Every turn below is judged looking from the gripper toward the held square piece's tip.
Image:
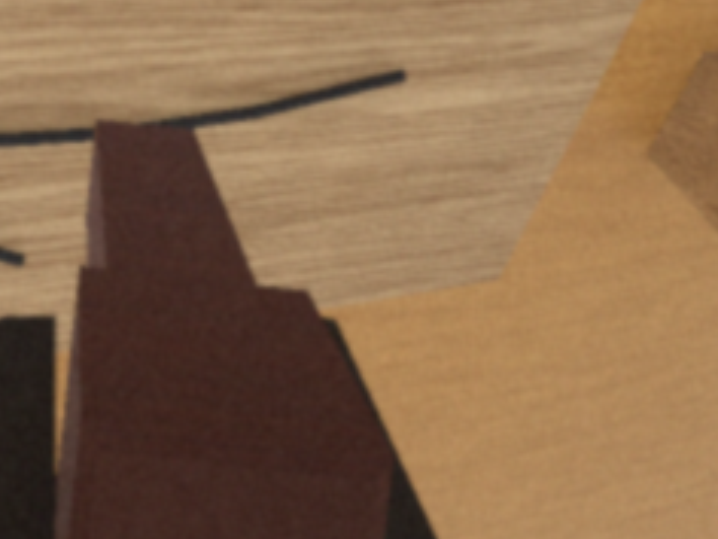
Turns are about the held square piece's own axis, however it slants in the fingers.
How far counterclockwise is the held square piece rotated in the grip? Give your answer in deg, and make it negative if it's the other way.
-6

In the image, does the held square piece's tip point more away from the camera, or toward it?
Away
